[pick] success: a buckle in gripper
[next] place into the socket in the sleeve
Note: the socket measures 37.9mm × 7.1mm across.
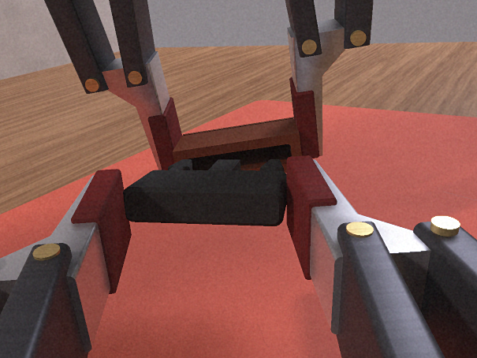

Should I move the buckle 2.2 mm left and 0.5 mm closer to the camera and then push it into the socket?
Not yet. That move goes the wrong way. Swing the buckle's tail end 8 degrees right and 4 degrees farther from the camera, pivoting on its leading end. Twist it 7 degrees counterclockwise, as seen from its tail end. Shift the buckle 2.2 mm right and 0.5 mm closer to the camera. Then guide it straight in.

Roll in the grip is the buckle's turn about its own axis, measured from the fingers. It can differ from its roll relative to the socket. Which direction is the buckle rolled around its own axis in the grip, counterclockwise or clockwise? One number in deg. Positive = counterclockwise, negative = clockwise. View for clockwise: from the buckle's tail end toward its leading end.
-1
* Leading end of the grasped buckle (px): (230, 168)
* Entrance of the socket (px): (237, 161)
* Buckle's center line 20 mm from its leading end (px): (217, 184)
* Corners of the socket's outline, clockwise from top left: (183, 159), (290, 143), (292, 162), (187, 178)
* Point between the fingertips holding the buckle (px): (206, 197)
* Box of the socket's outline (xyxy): [183, 143, 292, 178]
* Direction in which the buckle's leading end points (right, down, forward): [0.21, -0.25, 0.94]
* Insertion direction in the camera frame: [0.08, -0.35, 0.94]
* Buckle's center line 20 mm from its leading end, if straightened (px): (226, 190)
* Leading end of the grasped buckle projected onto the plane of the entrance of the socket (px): (231, 161)
